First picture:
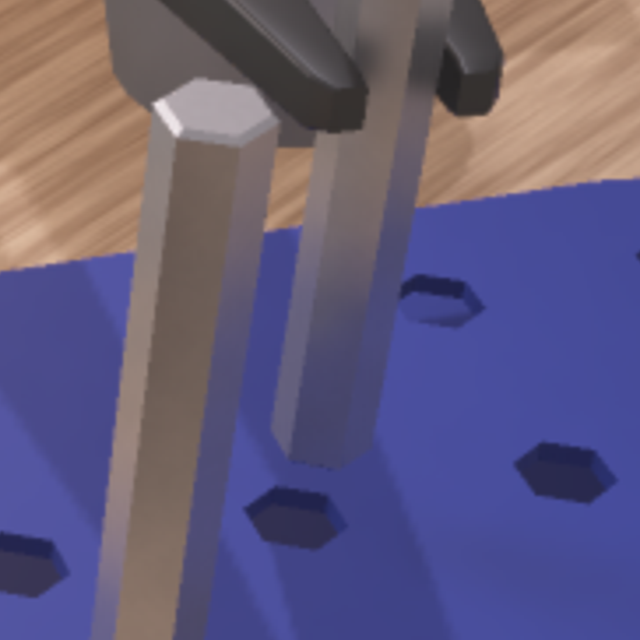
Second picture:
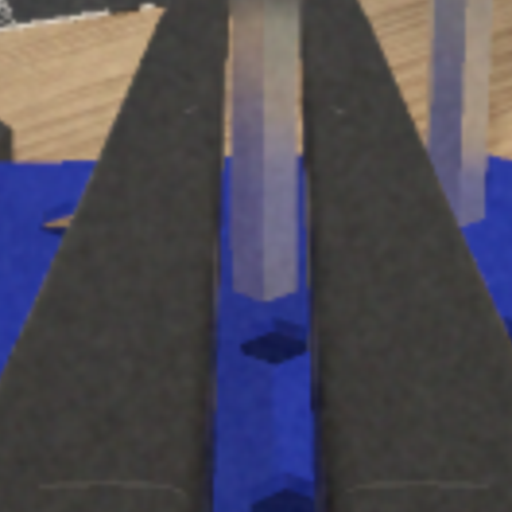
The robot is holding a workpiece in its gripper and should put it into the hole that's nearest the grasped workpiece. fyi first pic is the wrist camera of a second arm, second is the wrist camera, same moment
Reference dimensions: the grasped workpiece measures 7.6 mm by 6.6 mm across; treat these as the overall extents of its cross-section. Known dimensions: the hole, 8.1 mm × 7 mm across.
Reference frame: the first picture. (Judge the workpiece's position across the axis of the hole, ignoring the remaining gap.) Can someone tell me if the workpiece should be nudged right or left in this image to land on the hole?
It should be nudged left.
